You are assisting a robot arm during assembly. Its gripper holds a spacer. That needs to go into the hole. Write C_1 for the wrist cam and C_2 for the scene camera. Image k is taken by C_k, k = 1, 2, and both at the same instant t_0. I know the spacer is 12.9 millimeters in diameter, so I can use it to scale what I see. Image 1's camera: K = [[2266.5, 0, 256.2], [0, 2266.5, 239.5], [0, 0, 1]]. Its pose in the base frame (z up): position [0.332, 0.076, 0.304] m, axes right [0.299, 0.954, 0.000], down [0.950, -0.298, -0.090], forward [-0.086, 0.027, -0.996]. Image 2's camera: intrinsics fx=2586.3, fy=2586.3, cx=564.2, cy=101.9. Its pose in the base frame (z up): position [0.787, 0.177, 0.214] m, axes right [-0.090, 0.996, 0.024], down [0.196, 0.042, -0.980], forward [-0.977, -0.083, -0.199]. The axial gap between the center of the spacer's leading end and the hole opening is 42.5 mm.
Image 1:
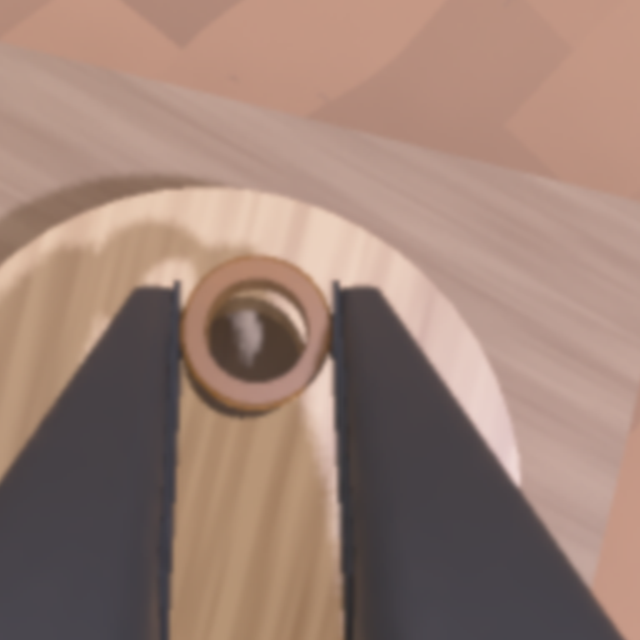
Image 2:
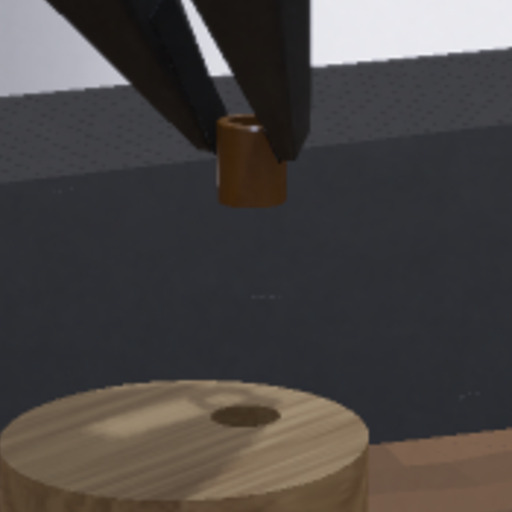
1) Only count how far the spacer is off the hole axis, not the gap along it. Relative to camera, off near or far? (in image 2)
Near
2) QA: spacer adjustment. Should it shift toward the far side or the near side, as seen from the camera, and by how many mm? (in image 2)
Far side, 0.6 mm
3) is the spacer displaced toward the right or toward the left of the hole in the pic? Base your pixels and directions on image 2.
toward the right
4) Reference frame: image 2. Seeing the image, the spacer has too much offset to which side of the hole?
The right
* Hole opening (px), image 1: [244, 357]
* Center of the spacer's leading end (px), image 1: [256, 339]
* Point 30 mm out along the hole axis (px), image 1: [242, 345]
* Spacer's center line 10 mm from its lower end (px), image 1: [256, 333]
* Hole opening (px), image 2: [245, 416]
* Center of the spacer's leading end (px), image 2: [251, 200]
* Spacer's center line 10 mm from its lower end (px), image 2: [251, 148]
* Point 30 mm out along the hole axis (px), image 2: [245, 264]
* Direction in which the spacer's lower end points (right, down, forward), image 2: [-0.02, 0.98, 0.20]
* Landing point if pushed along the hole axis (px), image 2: [251, 416]
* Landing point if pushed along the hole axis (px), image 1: [256, 357]
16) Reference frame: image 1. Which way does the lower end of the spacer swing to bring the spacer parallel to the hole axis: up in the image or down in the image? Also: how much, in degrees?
0°
